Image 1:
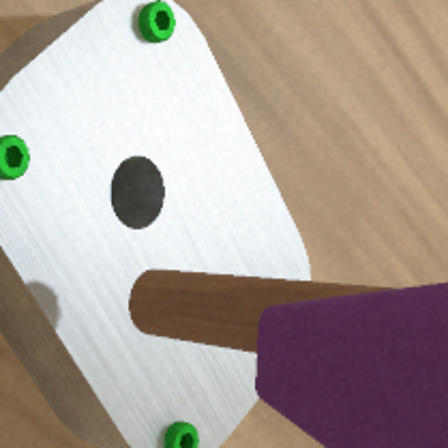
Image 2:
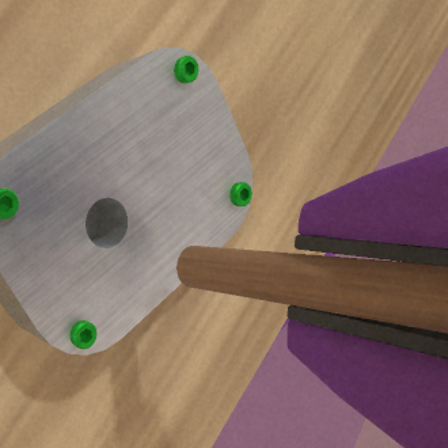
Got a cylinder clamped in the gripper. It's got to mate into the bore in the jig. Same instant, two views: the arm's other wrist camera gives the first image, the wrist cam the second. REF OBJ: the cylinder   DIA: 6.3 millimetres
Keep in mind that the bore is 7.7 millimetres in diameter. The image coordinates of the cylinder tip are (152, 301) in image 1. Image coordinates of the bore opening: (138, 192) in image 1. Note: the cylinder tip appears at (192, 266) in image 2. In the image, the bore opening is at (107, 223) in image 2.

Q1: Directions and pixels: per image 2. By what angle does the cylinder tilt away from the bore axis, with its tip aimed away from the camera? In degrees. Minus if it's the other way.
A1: -1
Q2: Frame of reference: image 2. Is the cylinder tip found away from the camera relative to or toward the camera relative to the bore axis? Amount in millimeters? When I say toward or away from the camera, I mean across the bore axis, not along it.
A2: Away, 11.1 mm
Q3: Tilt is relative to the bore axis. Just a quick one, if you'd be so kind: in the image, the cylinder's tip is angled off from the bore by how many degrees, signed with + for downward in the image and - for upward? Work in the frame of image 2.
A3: +3°
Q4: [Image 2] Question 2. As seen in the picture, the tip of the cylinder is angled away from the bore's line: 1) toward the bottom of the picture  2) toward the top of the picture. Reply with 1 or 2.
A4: 1
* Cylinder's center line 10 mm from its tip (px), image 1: (248, 313)
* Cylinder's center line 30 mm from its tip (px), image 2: (431, 297)
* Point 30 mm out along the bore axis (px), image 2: (285, 242)
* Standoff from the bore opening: 7.4 mm
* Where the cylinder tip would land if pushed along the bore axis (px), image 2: (158, 260)
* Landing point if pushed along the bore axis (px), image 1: (96, 295)
